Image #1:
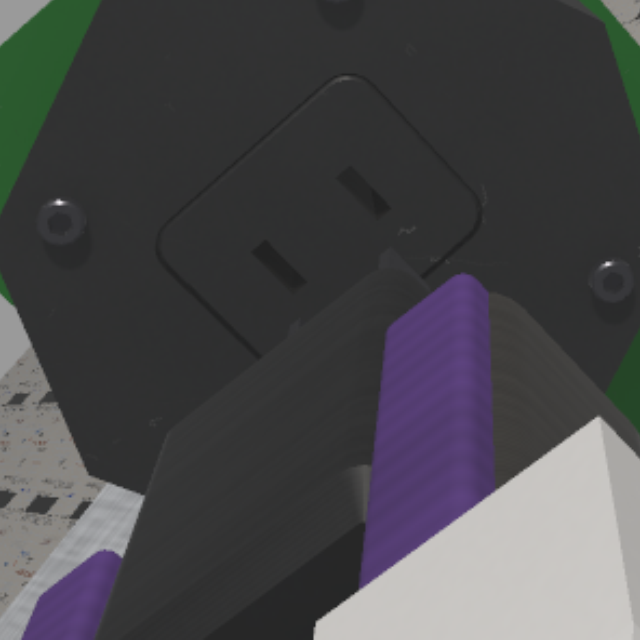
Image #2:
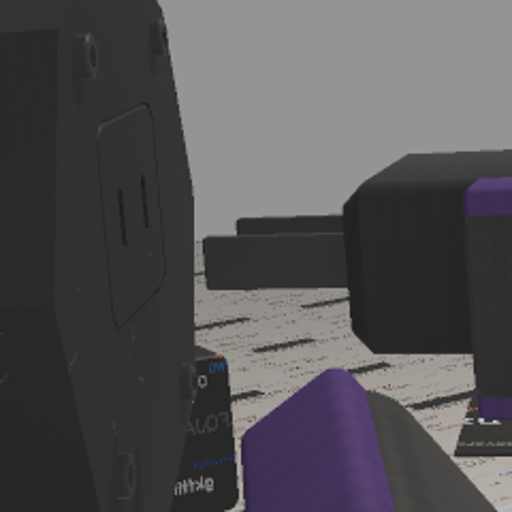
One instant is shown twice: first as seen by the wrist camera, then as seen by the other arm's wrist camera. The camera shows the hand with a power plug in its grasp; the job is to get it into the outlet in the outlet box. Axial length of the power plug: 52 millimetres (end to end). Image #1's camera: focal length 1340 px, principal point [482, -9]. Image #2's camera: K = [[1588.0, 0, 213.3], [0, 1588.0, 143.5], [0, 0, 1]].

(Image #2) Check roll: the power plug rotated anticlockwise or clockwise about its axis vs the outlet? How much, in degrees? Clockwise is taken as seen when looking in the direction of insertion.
0 degrees
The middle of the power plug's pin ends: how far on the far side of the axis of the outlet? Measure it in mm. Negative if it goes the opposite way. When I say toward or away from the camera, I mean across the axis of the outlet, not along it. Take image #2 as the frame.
0.8
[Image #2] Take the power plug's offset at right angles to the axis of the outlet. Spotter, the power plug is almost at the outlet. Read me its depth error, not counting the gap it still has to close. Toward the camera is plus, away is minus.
-0.8 mm
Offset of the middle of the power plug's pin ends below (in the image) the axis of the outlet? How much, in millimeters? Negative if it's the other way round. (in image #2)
5.8
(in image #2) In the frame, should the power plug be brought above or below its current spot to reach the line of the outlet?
Above
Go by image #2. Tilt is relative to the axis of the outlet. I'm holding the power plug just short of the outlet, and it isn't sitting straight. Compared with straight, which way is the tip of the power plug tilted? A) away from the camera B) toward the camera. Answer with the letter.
A
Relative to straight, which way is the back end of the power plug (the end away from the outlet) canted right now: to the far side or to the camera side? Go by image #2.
Camera side
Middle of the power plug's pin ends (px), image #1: [360, 305]
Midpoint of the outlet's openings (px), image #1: [321, 230]
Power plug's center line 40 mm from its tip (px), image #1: [321, 566]
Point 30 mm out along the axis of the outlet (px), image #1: [329, 345]
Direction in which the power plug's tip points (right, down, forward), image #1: [-0.01, -0.28, 0.96]
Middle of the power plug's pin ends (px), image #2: [222, 252]
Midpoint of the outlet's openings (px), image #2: [133, 210]
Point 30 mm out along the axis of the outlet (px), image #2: [375, 196]
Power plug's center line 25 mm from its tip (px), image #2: [421, 248]
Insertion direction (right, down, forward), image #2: [-0.98, 0.06, 0.18]
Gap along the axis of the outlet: 10.7 mm
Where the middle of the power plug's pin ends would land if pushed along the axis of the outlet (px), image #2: [137, 257]
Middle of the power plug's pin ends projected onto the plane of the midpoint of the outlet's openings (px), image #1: [355, 266]
